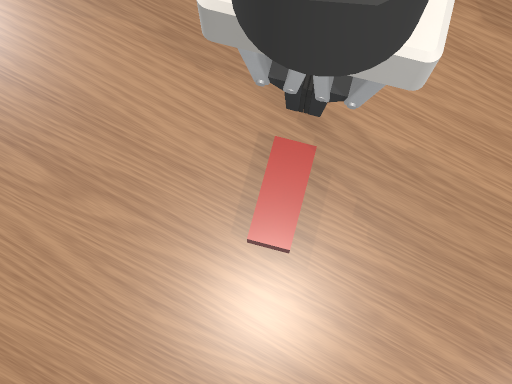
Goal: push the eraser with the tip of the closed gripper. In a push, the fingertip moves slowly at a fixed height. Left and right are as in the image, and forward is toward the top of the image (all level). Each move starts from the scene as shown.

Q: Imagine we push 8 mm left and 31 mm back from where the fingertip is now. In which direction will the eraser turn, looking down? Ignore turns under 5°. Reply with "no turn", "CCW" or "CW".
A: no turn

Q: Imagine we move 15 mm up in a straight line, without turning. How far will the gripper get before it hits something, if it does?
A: All the way

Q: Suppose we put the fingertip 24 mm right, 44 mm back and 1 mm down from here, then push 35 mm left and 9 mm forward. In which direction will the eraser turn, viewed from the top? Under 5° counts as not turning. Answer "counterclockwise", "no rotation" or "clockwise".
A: counterclockwise
